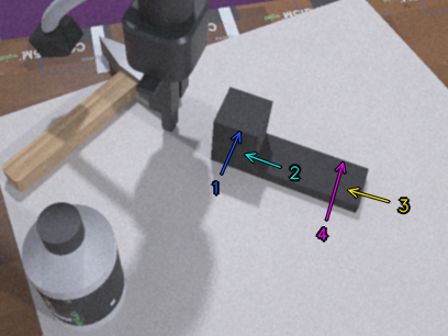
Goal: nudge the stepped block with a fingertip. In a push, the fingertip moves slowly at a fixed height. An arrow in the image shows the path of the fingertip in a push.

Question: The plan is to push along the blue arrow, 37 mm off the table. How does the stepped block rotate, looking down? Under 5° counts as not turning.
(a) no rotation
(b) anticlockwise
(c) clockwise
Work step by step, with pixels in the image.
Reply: The push goes from [221, 173] to [239, 132].
In the image, it goes mostly up.
The center of mass is at [264, 145]. Projected to the push's height, it's at [265, 137].
The push's line passes left of the center of mass.
Pushing up, left of the center of mass, turns it clockwise.
Answer: c
